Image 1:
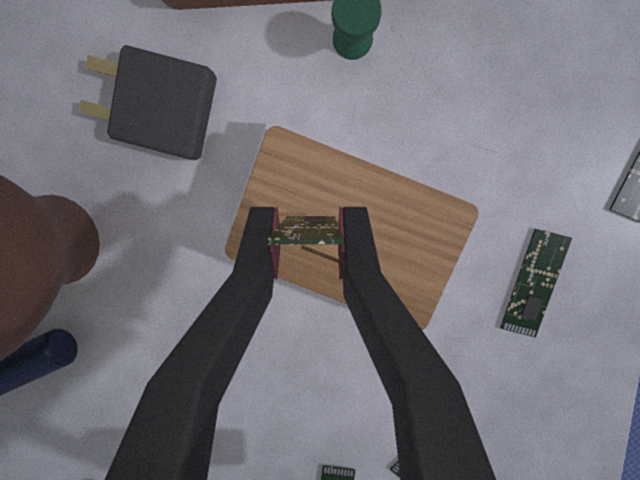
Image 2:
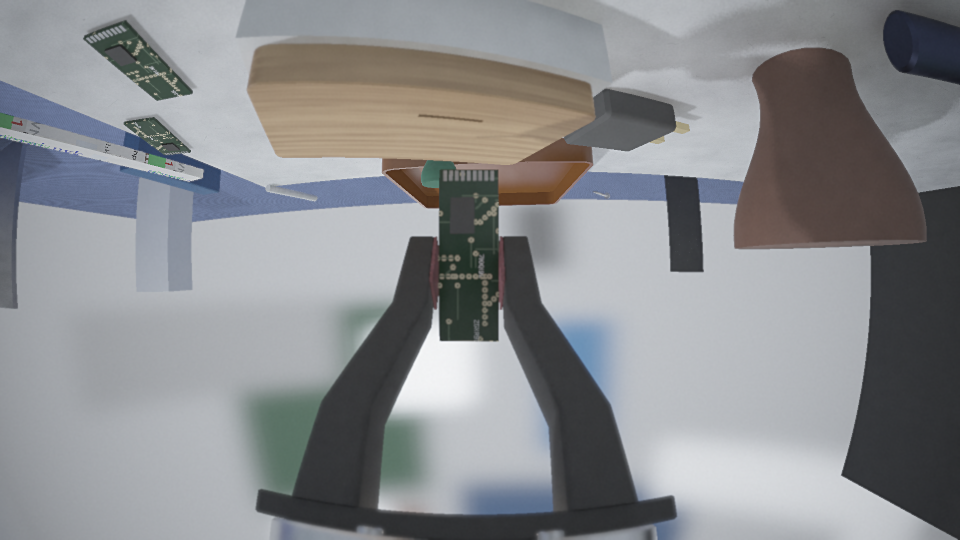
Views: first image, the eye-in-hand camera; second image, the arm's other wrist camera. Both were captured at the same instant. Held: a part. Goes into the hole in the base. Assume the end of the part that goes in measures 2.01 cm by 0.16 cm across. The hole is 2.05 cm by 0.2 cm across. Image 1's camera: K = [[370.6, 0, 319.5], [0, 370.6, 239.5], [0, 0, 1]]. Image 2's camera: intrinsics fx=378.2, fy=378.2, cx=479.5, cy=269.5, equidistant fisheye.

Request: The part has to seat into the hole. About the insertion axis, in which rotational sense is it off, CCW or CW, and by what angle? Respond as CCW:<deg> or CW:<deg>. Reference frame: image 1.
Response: CCW:21.4
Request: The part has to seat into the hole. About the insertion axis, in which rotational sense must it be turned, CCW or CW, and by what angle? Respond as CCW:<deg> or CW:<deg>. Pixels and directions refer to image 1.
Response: CW:21.4
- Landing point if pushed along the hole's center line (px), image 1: (312, 215)
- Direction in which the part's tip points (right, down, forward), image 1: [0.00, -0.17, 0.99]
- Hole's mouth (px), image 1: (322, 254)
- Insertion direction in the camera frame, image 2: [-0.03, -1.00, -0.01]
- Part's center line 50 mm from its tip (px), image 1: (306, 236)
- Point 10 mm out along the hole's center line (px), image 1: (321, 259)
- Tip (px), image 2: (468, 169)
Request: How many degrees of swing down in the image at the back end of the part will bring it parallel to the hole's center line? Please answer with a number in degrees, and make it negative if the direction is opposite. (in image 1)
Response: -0.8
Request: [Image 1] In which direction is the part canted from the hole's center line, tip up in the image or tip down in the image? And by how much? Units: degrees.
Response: Up, 0.8 degrees
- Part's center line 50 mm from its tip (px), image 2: (468, 317)
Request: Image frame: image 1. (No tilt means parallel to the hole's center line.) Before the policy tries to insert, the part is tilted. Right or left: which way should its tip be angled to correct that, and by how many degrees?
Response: Right, 1.9 degrees
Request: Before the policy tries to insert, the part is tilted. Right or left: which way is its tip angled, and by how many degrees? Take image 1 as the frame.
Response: Left, 1.9 degrees
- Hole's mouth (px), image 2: (451, 118)
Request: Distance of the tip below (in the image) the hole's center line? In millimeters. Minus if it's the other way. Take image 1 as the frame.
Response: -18.2
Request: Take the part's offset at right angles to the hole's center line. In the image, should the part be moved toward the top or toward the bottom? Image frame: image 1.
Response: Bottom
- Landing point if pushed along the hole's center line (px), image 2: (467, 137)
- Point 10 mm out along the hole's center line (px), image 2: (452, 148)
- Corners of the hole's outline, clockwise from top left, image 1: (302, 244), (343, 260), (342, 264), (300, 248)
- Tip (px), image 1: (310, 217)
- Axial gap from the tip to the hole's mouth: 12.0 mm
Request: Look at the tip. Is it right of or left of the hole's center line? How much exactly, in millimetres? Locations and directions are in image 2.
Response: Right, 5.2 mm
